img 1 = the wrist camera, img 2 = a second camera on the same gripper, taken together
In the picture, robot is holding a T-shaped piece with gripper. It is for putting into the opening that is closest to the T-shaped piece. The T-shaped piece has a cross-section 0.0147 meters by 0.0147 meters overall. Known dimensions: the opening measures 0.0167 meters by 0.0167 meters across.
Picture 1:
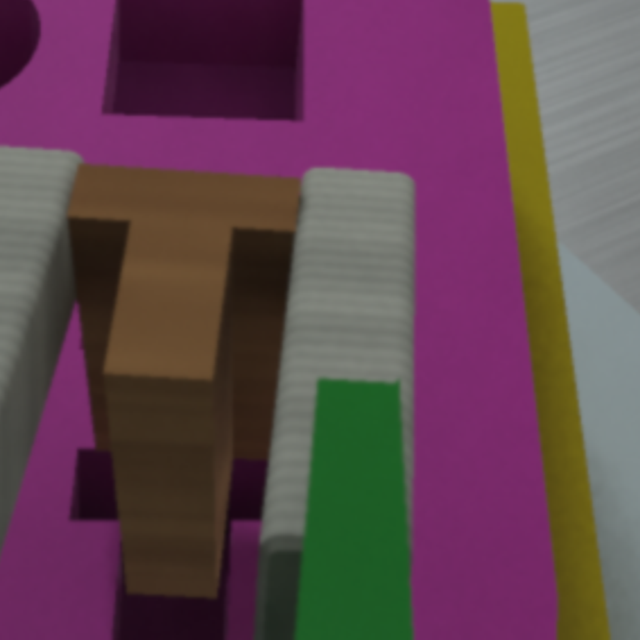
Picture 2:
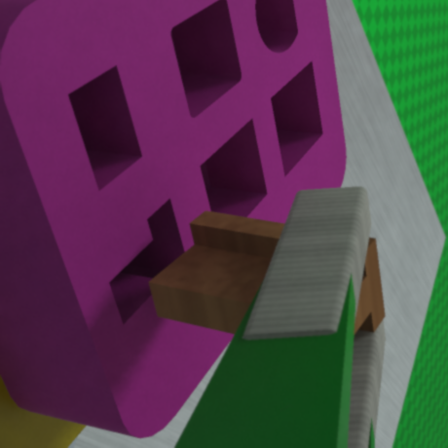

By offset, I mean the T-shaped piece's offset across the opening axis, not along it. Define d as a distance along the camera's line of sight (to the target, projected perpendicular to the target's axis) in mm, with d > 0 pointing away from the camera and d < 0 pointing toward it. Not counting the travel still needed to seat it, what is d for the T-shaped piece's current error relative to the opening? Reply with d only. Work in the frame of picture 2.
1

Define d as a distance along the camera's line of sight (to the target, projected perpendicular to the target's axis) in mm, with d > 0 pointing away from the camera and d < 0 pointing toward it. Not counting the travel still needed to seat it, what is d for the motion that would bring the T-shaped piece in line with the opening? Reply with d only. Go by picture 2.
-1

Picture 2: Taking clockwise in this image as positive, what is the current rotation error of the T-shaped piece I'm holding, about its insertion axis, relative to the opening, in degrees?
+4.2°

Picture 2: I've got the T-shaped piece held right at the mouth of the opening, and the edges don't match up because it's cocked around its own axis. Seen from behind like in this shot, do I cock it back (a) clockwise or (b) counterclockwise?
b

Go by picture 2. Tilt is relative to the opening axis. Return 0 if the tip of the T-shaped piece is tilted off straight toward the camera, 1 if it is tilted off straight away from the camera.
1
